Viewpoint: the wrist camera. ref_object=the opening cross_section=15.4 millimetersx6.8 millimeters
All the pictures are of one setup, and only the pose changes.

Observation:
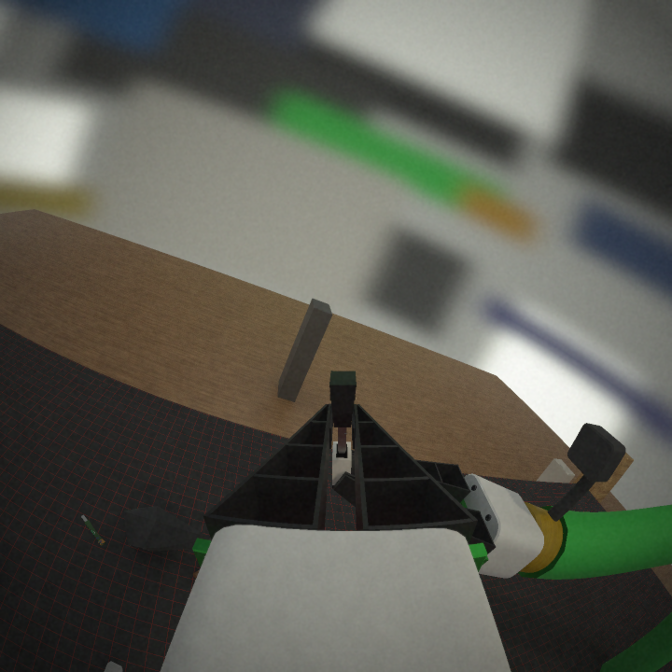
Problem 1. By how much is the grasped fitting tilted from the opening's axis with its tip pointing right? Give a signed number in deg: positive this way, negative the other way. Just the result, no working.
0.0
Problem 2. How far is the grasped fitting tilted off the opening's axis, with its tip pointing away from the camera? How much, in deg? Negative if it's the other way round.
0.0
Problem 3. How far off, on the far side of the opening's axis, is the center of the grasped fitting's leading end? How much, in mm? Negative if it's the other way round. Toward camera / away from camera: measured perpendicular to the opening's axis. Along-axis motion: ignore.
0.0
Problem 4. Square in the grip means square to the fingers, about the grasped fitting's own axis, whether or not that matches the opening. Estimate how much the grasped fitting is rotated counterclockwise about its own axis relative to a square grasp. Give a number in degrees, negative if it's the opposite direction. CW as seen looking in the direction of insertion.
0.0
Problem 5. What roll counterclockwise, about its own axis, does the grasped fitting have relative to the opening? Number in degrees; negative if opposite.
0.0

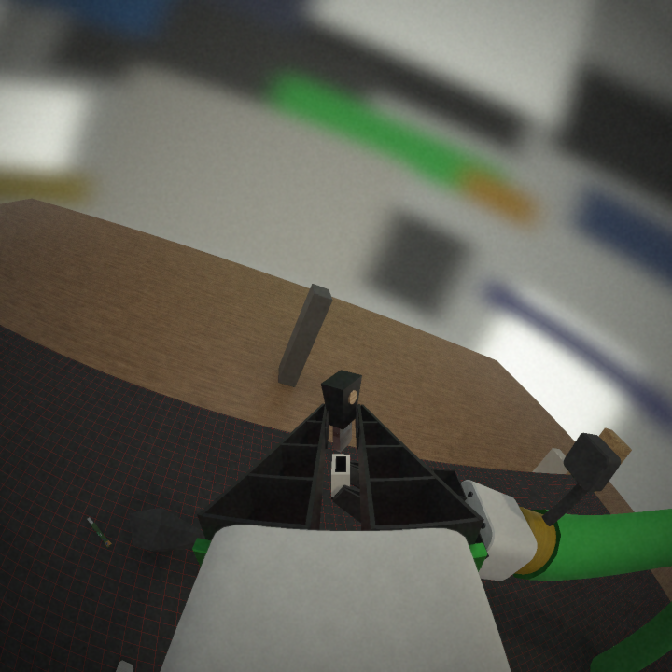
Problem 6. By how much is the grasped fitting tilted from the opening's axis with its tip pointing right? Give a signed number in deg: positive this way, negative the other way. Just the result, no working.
1.2
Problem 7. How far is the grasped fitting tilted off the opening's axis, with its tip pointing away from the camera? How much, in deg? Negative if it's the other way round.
0.9
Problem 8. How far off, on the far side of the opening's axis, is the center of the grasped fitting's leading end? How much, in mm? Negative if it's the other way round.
3.1
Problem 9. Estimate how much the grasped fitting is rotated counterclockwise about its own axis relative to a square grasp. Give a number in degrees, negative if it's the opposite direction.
-31.4
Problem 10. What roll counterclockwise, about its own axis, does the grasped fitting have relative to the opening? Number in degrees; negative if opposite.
-31.4
